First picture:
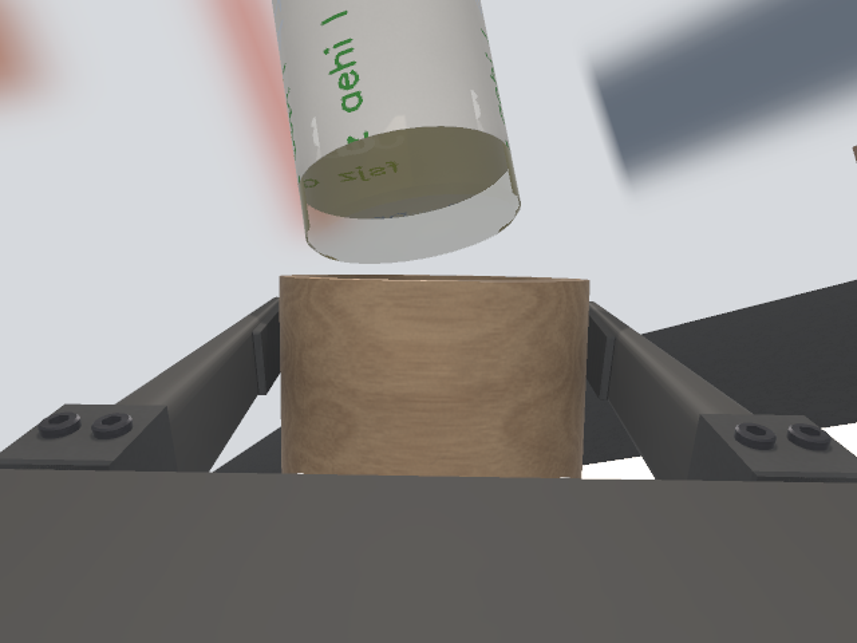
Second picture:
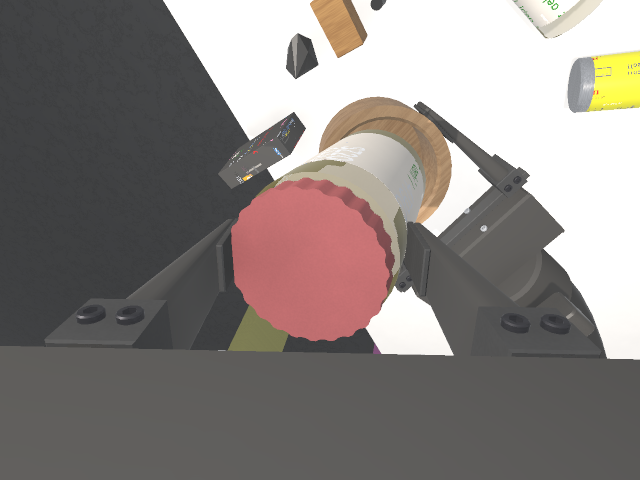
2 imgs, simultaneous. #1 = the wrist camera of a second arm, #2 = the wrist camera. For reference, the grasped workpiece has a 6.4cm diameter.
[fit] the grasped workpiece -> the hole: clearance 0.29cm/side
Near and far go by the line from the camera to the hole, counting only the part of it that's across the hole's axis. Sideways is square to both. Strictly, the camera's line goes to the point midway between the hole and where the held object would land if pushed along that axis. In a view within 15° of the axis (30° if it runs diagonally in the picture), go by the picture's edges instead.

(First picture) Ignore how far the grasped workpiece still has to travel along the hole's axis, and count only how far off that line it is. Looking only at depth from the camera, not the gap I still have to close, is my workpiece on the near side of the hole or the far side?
It's on the far side.
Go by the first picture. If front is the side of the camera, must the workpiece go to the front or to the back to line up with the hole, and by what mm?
To the front, 6.0 mm.
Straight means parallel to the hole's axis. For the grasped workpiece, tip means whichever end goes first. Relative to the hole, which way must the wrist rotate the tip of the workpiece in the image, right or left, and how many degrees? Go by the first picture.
Left, 10 degrees
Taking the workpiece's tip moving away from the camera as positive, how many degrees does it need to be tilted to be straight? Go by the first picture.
14°
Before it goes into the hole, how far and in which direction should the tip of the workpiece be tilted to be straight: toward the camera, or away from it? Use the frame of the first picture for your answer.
14° away from the camera
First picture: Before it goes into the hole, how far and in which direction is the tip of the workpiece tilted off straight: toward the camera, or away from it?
14° toward the camera
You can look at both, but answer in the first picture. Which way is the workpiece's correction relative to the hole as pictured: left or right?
Right
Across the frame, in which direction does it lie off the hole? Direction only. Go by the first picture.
left
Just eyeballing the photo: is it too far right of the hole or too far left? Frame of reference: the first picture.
It's too far left.
